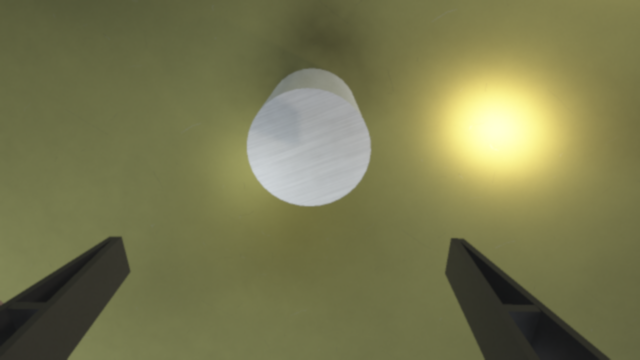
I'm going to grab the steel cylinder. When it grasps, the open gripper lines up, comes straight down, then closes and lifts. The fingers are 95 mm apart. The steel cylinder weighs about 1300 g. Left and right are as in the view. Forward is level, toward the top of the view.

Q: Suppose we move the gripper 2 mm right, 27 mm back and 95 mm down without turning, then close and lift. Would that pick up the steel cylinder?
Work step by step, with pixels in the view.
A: Open fingertips: [223, 196] and [391, 197]
Their height above the table: 37 mm
Way in: clear.
Between the pads: nothing. They close 5 mm to the side of it.
Answer: No.

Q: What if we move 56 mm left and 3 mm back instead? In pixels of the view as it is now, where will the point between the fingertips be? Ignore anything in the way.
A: [99, 263]

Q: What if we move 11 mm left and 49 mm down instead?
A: [270, 186]

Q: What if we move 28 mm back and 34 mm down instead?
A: [296, 263]

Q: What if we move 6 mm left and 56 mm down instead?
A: [283, 179]

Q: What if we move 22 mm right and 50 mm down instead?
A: [350, 185]

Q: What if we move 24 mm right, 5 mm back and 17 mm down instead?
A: [361, 237]
